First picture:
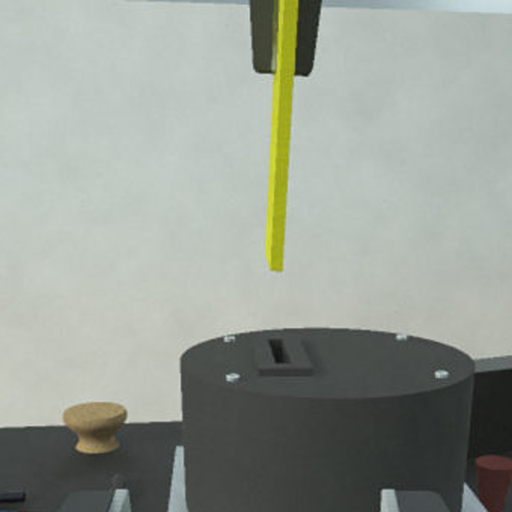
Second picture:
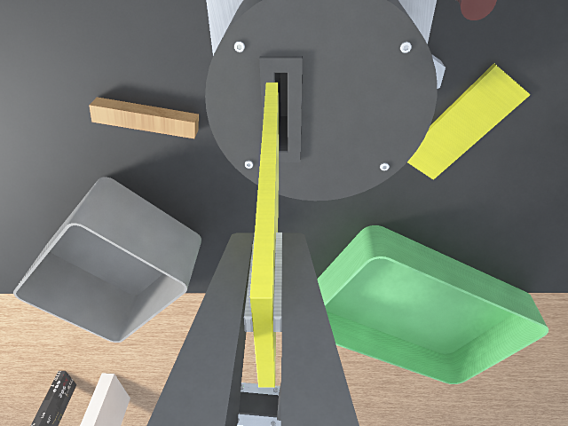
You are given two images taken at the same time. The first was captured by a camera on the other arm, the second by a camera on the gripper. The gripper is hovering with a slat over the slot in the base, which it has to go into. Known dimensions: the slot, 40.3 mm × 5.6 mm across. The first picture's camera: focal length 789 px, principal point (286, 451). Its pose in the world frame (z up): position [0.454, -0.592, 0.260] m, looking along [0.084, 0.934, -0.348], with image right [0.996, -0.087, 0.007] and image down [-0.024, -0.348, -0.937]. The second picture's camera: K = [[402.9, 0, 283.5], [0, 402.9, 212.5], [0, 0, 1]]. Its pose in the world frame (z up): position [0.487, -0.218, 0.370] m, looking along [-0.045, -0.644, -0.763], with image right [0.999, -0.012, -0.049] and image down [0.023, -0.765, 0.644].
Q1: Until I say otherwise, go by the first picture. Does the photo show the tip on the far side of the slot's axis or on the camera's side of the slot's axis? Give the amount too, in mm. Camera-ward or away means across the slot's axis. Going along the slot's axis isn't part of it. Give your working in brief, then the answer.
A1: The first picture: tip at (273, 262), slot at (279, 350)
The second picture: tip at (273, 128), slot at (281, 114)
Let g be the gap along the axis, d the offset away from the first picture's camera, and s the offset to the right in the first picture
s ≈ -2.4 mm
In the first picture it looks 32.2 mm out along the axis: 0.97 g + 0.23 d = 32.2
In the second picture it looks 5.7 mm out along the axis: 0.45 g - 0.89 d - 0.04 s = 5.7
Solving: g = 31.0 mm, d = 9.4 mm
Answer: Far side, 9.4 mm
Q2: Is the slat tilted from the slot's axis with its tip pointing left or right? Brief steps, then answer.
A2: Tip at (273, 262)
50 mm back along its center line: (280, 115)
If it were straight, that would be at (273, 114)
The difference has a component of 7.4 px right
At about 2.9 px/mm, that's 7.4 / 2.9 = 2.6 mm
Its rear end leans asin(2.6 / 50) = 3° that way, so its tip points left
Answer: Left
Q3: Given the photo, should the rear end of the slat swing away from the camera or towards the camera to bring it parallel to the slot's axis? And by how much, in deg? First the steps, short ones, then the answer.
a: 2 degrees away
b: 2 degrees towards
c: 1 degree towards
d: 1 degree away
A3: If it were straight, the slat would be seen about 83° from end-on
It's seen about 81° from end-on
Its rear end leans 83 - 81 = 2° towards the camera, so its tip points away from the camera
Answer: a
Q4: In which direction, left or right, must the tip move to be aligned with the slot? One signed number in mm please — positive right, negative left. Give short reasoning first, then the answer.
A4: Tip at (273, 262), slot at (279, 350)
Gap along the axis ≈ 30.9 mm
Pushed straight in, it lands at (273, 344)
Its miss has a component of 6.4 px left
Scale that way ≈ 2.66 px/mm
Offset = 6.4 / 2.66 = 2.4 mm
Answer: 2.4
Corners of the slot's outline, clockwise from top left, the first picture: (268, 338), (282, 338), (292, 363), (275, 363)
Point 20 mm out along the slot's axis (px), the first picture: (279, 296)
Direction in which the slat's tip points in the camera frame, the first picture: [-0.06, 0.92, 0.38]
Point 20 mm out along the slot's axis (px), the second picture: (279, 135)
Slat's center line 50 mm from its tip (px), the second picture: (269, 211)
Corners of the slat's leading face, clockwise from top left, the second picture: (266, 82), (277, 82), (278, 167), (268, 167)
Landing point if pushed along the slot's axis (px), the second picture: (277, 96)
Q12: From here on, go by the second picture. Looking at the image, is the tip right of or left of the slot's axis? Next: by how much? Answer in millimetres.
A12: Left, 3.0 mm
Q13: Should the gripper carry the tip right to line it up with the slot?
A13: Yes
